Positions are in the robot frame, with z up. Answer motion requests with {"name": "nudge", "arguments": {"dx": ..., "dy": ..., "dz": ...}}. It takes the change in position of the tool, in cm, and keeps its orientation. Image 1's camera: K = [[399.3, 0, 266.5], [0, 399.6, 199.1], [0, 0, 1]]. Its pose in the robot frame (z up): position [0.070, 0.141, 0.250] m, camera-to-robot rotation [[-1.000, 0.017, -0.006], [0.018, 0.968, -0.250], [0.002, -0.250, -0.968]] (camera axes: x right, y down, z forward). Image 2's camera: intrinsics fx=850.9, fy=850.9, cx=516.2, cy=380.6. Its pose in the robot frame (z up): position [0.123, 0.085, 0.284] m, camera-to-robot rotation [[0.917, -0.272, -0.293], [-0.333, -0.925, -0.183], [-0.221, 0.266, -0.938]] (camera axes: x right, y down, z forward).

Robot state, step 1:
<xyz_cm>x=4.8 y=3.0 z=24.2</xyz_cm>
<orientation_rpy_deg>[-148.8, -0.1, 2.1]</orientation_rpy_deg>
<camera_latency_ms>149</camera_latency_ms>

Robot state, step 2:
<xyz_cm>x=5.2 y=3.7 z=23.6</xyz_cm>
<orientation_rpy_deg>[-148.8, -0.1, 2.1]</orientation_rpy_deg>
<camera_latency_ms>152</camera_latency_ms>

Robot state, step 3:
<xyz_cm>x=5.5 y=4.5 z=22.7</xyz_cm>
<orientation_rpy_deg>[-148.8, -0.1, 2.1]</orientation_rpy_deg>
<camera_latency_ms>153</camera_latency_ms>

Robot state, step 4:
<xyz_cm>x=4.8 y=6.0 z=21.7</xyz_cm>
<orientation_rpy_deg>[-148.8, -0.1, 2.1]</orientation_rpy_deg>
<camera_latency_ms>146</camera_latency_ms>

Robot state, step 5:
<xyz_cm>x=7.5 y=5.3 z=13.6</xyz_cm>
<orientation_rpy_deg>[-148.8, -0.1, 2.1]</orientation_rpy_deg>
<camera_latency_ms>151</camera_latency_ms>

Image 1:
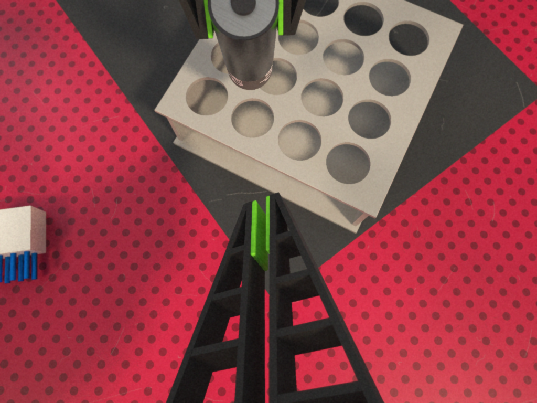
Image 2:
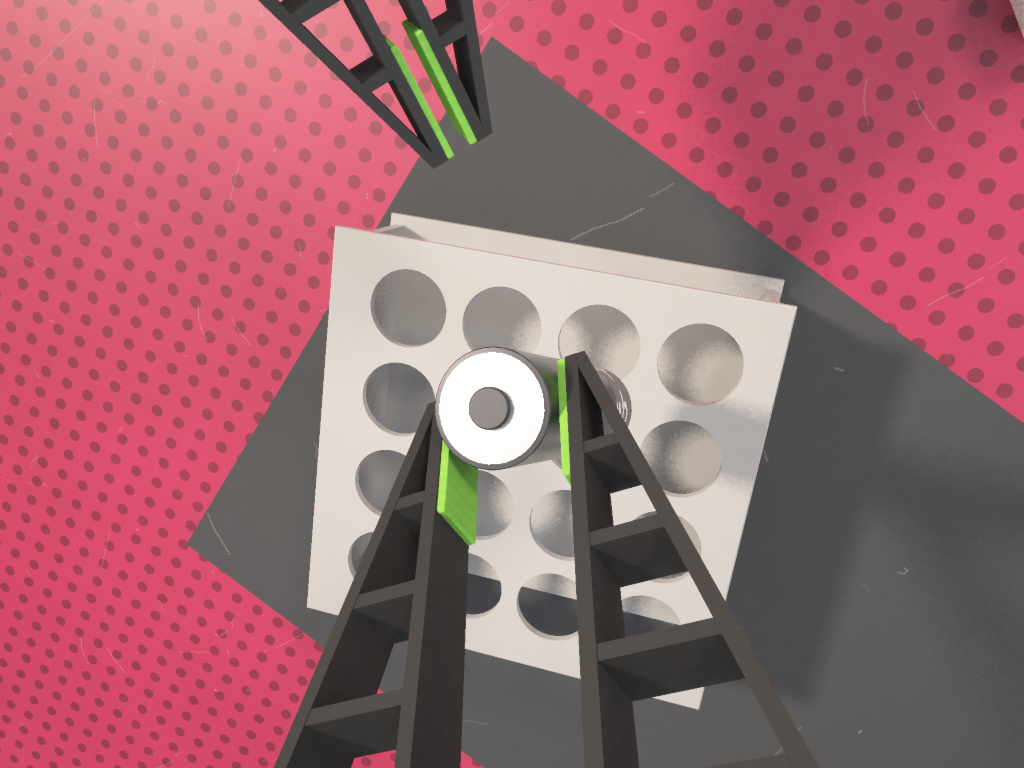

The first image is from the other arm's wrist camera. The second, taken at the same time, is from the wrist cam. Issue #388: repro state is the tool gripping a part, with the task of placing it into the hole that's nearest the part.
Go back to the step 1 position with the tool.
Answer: {"name": "nudge", "arguments": {"dx": -2.7, "dy": -2.3, "dz": 10.6}}
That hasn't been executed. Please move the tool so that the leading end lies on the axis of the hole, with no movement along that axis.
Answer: {"name": "nudge", "arguments": {"dx": 0.0, "dy": 0.8, "dz": 0.0}}
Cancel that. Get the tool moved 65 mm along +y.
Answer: {"name": "nudge", "arguments": {"dx": 0.0, "dy": 6.5, "dz": 0.0}}
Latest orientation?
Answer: [-148.8, -0.1, 2.1]
